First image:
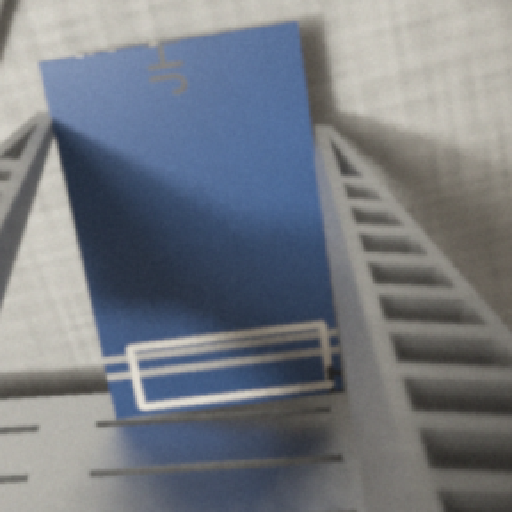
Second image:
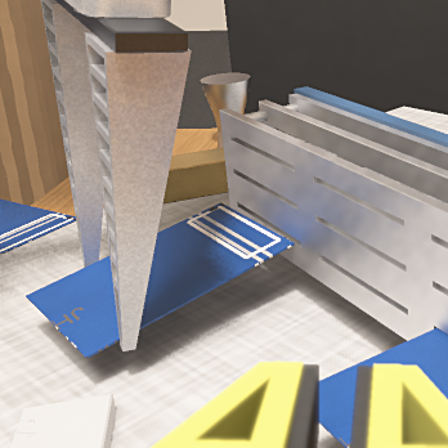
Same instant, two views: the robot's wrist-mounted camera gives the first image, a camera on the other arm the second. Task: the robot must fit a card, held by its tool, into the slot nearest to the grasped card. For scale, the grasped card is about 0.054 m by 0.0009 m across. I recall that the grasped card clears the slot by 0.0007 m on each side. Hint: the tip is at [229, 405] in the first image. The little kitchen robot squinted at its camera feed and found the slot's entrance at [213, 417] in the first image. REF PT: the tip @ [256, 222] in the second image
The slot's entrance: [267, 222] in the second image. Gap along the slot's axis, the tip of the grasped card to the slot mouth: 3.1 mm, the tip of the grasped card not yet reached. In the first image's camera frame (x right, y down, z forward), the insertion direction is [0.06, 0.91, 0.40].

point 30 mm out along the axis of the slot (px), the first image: [206, 309]
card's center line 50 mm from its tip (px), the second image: [146, 278]
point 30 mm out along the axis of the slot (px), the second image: [199, 243]
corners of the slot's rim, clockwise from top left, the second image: [237, 201], [300, 241], [300, 246], [237, 206]
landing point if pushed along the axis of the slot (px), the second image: [262, 220]
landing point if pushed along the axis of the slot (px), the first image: [229, 415]

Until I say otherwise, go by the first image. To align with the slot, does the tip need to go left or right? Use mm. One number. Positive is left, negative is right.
3.9

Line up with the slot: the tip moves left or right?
left

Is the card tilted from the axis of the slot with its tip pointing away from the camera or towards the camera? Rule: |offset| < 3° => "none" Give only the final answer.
towards

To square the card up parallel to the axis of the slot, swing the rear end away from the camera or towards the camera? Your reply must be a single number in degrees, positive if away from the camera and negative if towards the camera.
-8

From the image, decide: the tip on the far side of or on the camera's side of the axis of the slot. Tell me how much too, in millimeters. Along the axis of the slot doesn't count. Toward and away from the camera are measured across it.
far side, 0.2 mm

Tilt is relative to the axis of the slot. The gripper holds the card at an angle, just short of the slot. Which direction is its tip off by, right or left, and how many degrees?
Right, 6 degrees

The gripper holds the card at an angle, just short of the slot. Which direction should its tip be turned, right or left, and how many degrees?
Left, 6 degrees

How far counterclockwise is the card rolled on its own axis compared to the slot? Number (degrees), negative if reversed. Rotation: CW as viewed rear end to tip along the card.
-3

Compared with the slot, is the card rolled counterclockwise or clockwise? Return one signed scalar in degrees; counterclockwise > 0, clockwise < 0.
-3
